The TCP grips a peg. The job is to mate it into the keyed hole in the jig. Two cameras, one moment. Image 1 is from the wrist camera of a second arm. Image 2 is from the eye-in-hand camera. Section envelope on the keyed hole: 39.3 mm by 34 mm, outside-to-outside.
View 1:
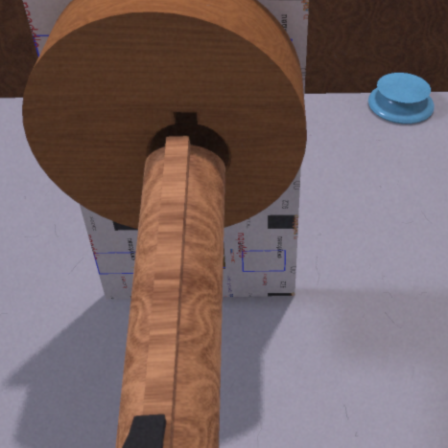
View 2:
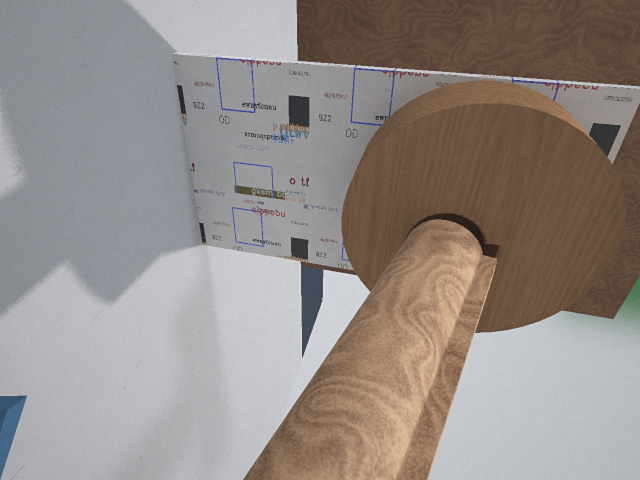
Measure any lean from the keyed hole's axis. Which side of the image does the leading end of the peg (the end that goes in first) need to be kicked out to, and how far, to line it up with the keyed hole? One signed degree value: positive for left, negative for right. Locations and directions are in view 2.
15°

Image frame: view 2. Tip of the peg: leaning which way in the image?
Right

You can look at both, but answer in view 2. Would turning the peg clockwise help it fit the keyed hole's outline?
Yes.

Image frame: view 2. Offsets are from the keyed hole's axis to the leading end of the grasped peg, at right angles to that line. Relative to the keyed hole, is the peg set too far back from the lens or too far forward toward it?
Too far forward toward the lens, 1.2 mm.

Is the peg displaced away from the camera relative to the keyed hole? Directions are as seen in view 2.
No
